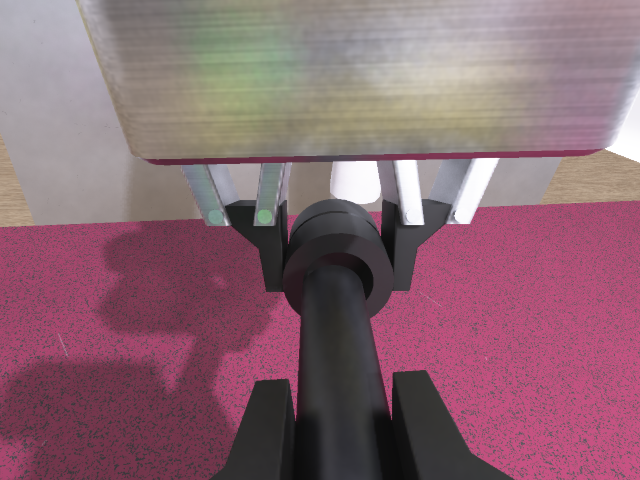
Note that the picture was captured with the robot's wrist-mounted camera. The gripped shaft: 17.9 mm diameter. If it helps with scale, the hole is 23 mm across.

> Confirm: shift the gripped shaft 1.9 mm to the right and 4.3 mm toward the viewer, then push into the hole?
Not yet. That move goes the wrong way. Move the gripped shaft 1.9 mm to the right and 4.3 mm away from the viewer. Then push it straight in.
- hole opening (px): (338, 283)
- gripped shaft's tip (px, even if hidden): (332, 289)
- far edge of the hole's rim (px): (340, 312)
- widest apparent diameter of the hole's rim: 71 px
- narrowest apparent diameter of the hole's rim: 60 px
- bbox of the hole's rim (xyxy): [302, 252, 373, 312]
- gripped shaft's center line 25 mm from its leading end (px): (337, 352)
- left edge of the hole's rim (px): (302, 286)
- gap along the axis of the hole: 9.5 mm
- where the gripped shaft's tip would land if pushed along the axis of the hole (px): (331, 272)
